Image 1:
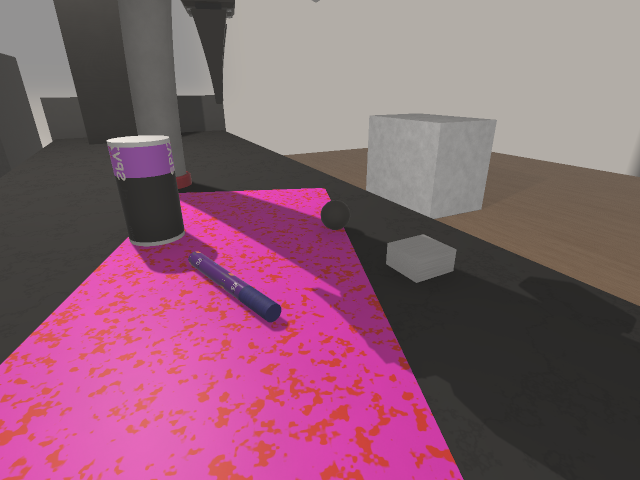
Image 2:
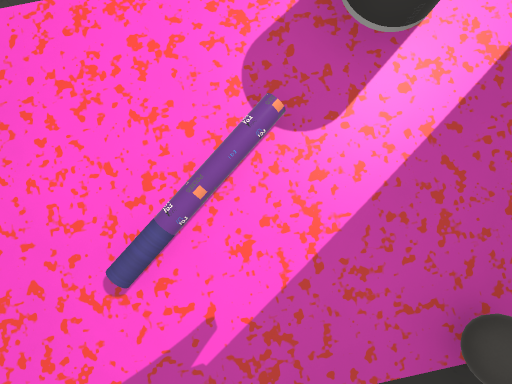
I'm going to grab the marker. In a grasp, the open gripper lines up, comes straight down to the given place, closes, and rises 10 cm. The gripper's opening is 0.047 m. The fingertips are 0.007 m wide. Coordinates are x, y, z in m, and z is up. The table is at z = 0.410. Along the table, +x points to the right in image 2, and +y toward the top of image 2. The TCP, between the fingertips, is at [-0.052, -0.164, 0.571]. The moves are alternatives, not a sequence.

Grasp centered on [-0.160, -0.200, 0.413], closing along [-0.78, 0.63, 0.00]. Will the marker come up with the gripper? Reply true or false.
true

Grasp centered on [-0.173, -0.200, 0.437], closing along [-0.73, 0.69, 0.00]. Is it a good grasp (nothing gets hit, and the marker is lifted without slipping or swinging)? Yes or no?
No

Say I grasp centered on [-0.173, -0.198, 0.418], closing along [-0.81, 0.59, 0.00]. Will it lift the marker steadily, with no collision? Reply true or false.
true

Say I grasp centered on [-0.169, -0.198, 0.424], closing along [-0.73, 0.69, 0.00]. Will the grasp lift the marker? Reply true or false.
false

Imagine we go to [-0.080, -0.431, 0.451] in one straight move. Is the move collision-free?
Yes.

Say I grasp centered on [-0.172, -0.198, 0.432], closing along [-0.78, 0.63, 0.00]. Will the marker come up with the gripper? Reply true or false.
false
